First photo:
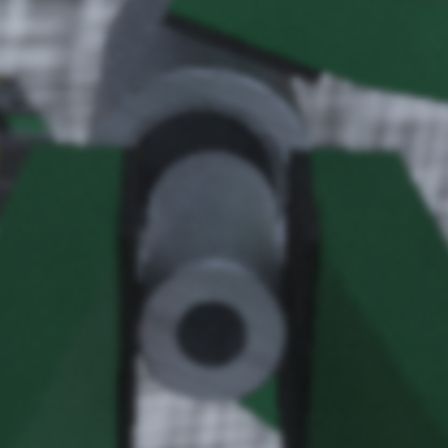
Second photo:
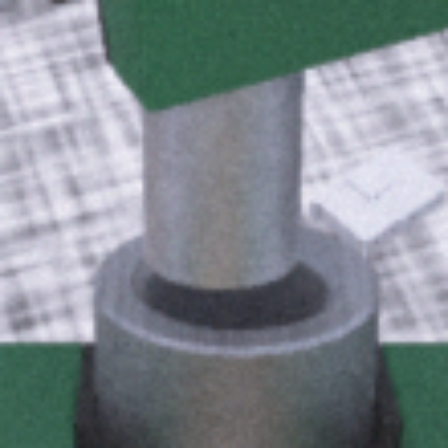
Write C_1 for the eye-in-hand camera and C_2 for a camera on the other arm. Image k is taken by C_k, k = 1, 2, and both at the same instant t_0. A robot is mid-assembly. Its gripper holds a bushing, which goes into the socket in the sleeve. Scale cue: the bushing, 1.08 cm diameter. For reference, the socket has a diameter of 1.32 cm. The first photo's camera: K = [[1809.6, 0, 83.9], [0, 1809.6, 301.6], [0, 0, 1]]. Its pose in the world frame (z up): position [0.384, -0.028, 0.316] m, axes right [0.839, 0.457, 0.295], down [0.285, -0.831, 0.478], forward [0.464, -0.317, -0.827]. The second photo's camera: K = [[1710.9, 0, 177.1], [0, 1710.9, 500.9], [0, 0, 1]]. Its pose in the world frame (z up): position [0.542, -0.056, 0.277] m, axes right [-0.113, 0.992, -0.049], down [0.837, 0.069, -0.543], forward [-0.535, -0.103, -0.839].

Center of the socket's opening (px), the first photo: (199, 186)
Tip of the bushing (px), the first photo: (212, 213)
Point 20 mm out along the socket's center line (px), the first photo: (204, 258)
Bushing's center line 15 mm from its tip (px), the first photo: (211, 268)
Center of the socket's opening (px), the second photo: (236, 277)
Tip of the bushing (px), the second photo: (221, 253)
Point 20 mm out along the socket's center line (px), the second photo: (242, 1)
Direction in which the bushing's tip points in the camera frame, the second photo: [0.01, 0.83, 0.56]
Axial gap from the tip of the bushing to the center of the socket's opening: 2.7 mm
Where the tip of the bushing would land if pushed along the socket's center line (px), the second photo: (221, 288)
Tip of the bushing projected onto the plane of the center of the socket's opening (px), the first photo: (211, 204)
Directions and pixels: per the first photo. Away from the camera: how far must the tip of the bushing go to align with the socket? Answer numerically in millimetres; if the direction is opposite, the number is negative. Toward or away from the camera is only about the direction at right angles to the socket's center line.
-1.7
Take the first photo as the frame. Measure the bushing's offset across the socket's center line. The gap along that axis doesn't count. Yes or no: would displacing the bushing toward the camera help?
Yes
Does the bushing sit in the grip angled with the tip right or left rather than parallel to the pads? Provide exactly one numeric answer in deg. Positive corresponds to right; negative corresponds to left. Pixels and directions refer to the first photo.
+1
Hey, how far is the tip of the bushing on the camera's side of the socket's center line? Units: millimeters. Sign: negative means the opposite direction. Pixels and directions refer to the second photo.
+1.6
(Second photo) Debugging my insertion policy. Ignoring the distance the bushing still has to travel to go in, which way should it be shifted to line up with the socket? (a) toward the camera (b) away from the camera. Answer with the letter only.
b
